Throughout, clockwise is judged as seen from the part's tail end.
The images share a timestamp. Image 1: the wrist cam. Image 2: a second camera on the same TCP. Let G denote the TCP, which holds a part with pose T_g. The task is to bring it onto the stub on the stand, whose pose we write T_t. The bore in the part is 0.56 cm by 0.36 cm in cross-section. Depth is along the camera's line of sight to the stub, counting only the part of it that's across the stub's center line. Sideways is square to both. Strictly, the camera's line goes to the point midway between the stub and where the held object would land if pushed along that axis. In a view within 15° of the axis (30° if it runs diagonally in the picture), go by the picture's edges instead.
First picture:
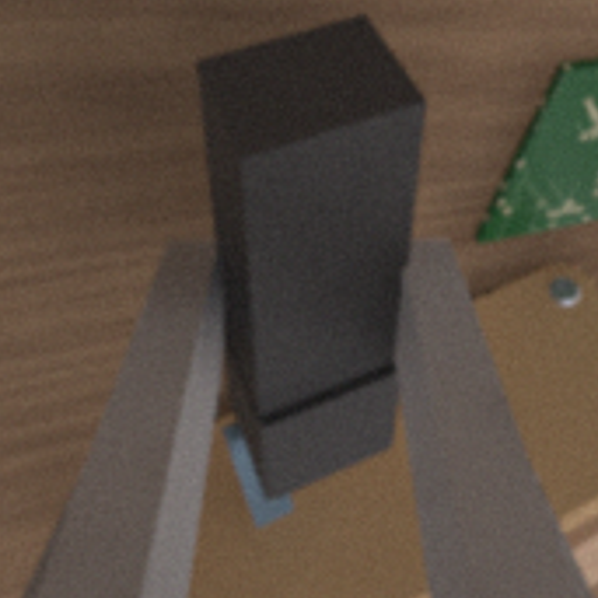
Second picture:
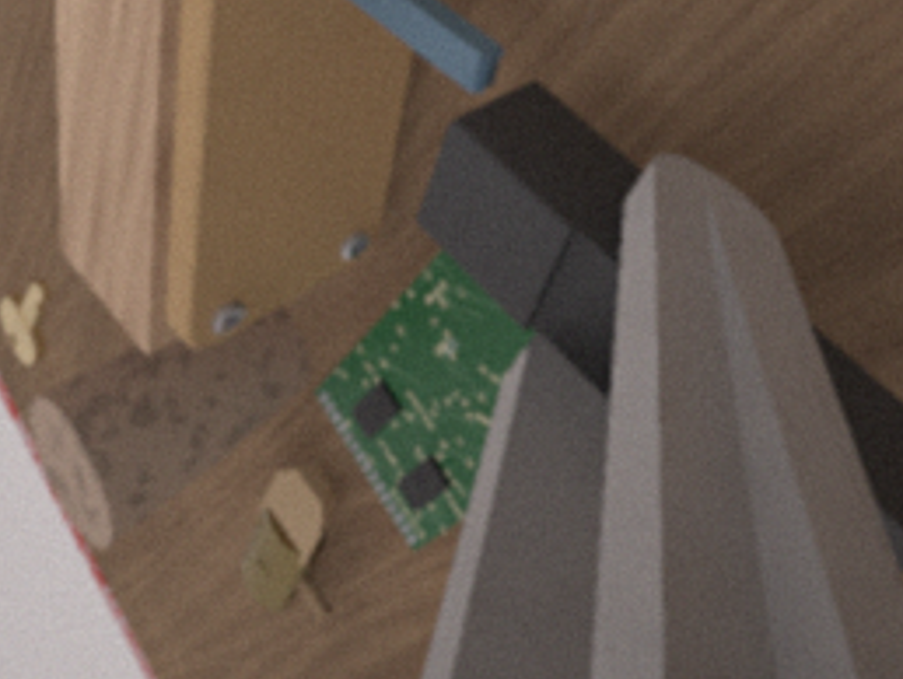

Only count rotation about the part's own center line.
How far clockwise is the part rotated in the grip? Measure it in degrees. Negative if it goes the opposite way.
-22.7
